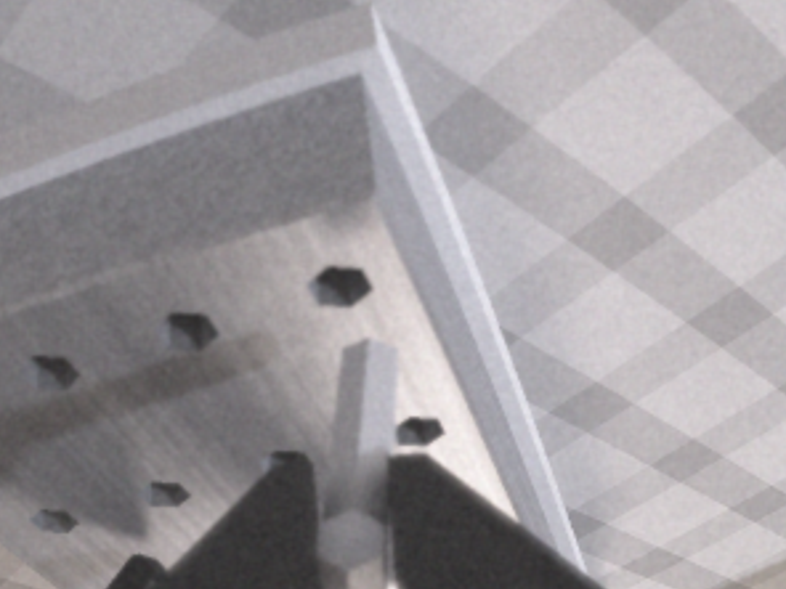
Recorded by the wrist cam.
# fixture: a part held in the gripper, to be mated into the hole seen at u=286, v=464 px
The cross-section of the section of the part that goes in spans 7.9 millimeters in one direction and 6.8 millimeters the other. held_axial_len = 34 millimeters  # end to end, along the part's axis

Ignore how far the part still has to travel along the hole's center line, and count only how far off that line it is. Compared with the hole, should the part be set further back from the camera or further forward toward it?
Further back

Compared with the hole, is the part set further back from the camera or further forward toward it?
Further forward

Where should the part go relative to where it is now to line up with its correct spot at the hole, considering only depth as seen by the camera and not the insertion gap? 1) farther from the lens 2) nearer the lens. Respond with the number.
1

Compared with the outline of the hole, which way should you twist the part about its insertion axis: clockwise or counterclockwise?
Twist it counterclockwise.

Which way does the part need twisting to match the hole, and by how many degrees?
Counterclockwise, 16°

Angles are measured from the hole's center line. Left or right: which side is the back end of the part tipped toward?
Left

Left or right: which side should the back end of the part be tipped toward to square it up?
Right

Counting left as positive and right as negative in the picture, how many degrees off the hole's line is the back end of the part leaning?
8°

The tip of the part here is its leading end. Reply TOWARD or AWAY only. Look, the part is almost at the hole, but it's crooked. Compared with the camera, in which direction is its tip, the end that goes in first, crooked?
AWAY

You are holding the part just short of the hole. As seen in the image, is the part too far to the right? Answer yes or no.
Yes

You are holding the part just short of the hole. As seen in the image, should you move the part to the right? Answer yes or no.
No

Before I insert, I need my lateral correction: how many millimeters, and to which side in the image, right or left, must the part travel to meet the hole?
12.6 mm, left
